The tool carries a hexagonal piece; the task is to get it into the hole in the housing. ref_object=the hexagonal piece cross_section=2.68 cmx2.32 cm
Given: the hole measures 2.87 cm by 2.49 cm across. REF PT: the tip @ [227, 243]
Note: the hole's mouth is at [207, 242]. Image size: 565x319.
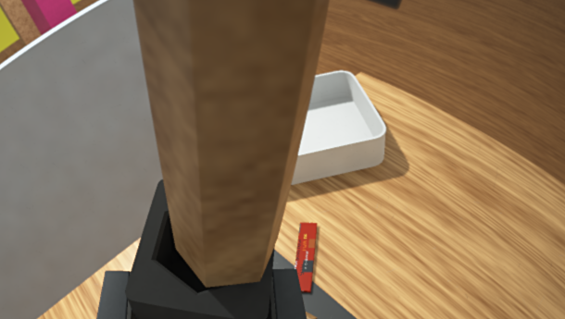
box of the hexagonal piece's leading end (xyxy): [178, 205, 275, 286]
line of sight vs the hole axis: 31°
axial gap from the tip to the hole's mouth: 1.2 mm
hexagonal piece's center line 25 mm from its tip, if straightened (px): [235, 181]
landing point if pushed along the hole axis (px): [226, 246]
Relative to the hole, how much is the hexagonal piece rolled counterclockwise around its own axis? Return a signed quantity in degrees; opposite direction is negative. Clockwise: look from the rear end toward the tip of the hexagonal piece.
-15
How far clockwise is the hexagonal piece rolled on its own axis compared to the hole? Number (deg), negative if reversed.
15
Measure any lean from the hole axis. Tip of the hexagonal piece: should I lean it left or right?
Left.
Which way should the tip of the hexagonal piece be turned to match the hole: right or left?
Left
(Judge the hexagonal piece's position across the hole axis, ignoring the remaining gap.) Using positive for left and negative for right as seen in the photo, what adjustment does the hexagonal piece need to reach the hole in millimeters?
+5.2 mm
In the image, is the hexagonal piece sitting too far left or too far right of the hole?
Right
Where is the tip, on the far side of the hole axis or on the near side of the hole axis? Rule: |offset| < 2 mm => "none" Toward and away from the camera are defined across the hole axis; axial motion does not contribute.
none
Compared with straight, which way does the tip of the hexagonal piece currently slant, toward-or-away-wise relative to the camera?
Away from the camera
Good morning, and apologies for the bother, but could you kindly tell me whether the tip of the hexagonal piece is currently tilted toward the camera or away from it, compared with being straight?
Away
